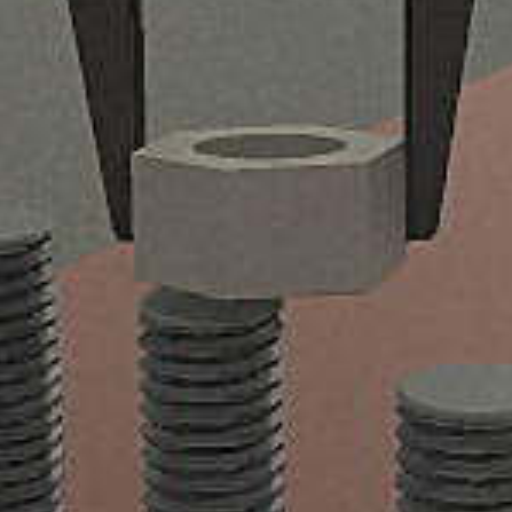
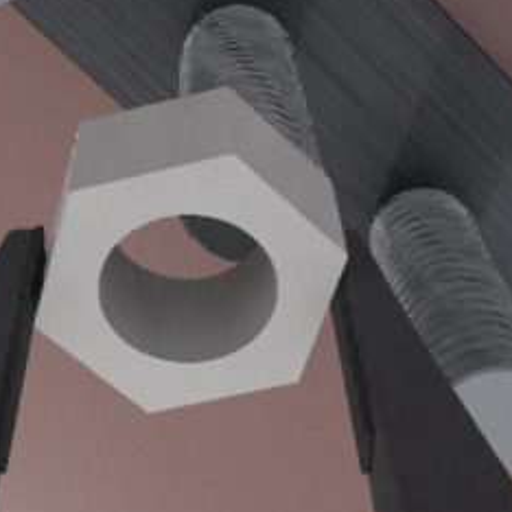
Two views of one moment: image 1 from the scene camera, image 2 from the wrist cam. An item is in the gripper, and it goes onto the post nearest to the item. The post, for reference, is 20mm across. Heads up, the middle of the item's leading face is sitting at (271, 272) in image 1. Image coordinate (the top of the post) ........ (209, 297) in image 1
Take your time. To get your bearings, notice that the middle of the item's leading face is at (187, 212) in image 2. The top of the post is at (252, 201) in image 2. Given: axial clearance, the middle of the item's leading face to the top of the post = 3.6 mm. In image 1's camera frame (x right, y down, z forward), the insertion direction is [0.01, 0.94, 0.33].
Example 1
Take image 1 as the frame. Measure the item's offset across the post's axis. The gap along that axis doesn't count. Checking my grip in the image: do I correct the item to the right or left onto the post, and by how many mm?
Left, 8 mm

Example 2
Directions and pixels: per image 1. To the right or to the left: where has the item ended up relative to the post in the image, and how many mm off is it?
To the right, 8 mm

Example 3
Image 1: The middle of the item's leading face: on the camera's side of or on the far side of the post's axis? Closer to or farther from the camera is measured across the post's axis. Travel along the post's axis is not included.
Camera's side

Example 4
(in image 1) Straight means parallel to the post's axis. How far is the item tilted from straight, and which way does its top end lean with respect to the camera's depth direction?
5 degrees, top end away from the camera

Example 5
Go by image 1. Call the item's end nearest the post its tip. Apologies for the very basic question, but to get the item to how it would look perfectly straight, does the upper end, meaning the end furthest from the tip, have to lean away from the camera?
No

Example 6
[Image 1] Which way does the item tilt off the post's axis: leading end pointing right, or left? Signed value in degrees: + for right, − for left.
0
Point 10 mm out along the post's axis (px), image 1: (208, 226)
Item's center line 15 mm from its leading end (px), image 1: (270, 161)
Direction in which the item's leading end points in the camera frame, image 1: [0.01, 0.97, 0.25]
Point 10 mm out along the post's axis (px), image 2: (256, 237)
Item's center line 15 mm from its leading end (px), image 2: (188, 281)
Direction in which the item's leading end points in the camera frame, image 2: [0.00, -0.45, 0.89]
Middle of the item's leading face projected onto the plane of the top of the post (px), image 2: (187, 199)
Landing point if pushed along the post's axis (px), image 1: (272, 298)

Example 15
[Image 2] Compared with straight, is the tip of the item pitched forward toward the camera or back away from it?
The tip is pitched forward toward the camera.

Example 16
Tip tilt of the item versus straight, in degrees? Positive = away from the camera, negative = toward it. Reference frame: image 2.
-5°

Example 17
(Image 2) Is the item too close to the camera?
Yes.

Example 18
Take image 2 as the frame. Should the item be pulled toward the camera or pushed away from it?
pushed
